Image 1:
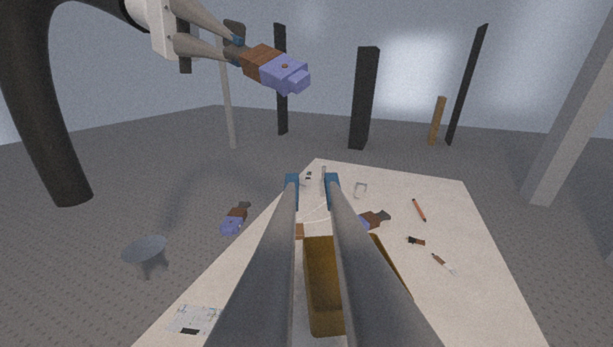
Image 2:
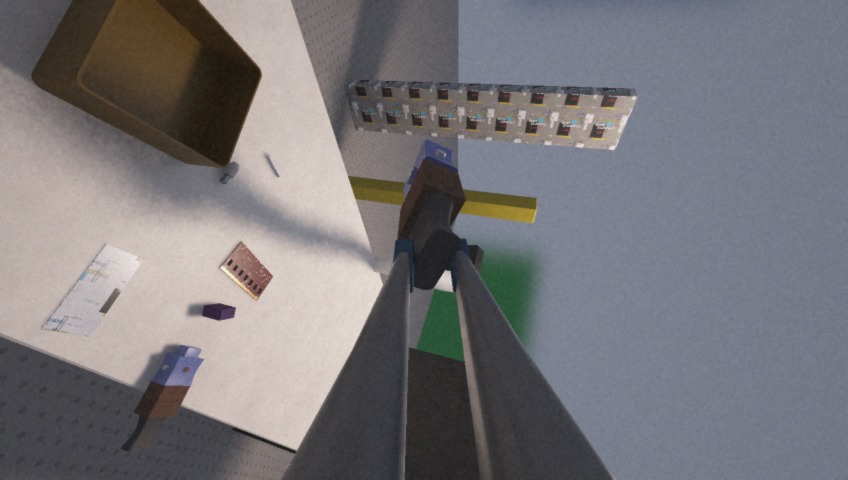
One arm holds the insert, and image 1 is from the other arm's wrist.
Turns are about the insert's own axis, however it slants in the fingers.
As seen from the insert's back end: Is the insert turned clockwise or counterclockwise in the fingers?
Clockwise

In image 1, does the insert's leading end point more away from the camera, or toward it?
Toward
